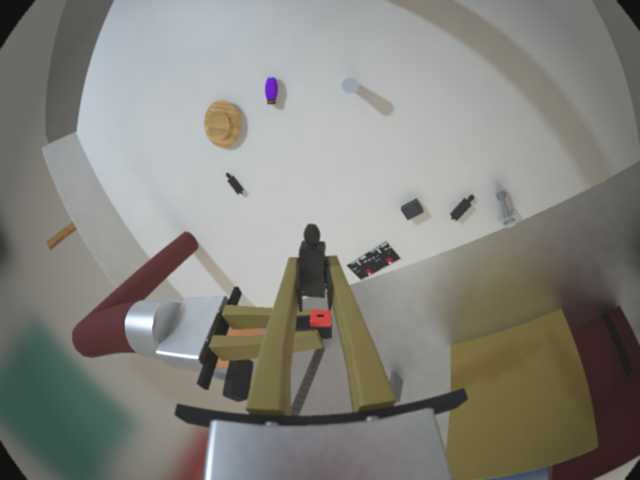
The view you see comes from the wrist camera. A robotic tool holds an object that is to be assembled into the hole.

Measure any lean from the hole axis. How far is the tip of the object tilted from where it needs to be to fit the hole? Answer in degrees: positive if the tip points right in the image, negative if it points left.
-3°
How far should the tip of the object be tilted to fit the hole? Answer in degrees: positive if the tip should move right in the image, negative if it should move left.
+3°
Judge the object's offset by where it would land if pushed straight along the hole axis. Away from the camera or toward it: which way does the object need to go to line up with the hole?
away
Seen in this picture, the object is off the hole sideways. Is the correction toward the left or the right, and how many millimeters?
Toward the right, 2.7 mm
